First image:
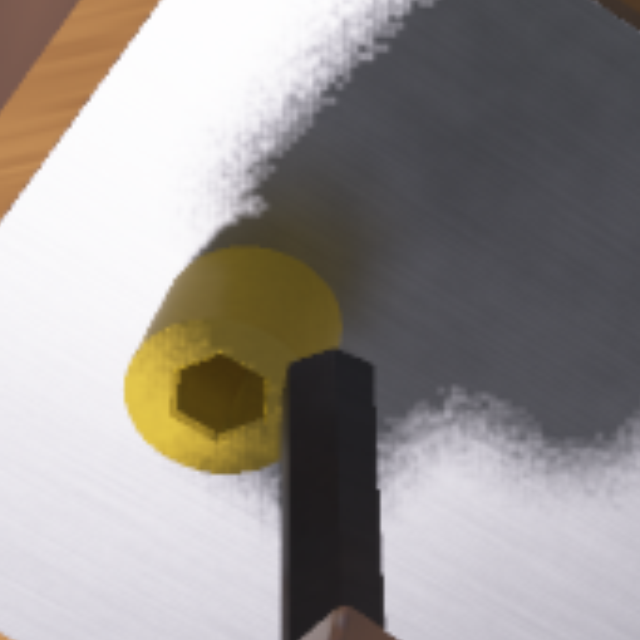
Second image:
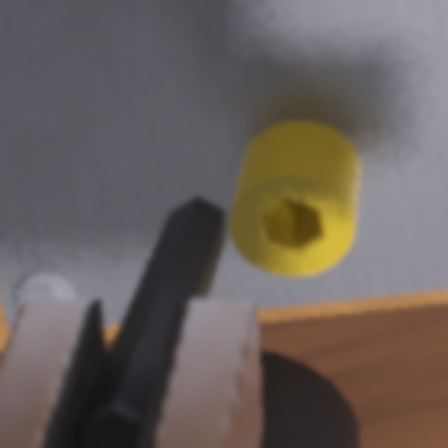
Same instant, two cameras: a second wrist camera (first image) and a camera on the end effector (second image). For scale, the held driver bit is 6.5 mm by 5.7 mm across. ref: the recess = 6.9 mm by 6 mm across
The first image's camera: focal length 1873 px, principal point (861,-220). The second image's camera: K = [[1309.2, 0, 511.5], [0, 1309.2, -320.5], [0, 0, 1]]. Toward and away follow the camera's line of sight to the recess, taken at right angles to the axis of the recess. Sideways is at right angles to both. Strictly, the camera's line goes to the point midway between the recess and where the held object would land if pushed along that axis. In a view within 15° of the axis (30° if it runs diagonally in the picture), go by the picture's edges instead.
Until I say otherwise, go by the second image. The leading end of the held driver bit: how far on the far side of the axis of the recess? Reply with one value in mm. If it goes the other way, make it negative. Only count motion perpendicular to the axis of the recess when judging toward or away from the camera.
-1

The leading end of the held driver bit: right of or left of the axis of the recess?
Left

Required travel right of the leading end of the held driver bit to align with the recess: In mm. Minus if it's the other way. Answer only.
10

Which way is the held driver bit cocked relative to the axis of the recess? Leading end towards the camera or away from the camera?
Away

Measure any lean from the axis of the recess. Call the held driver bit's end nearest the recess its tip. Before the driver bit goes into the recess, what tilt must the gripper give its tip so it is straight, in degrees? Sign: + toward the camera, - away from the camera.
+19°

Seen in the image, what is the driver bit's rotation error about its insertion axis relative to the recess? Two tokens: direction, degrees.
clockwise 8
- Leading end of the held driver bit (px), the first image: (327,375)
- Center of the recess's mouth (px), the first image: (219,397)
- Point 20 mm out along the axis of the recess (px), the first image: (126,609)
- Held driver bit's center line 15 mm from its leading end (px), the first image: (331,568)
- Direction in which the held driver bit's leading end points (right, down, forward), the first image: [-0.24, -0.55, 0.80]
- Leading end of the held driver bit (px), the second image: (198,225)
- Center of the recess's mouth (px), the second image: (292,227)
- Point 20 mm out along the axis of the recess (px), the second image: (265,386)
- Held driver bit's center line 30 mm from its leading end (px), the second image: (136,386)
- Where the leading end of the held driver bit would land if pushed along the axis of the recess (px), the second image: (204,203)
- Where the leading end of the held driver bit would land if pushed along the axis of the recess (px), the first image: (337,346)
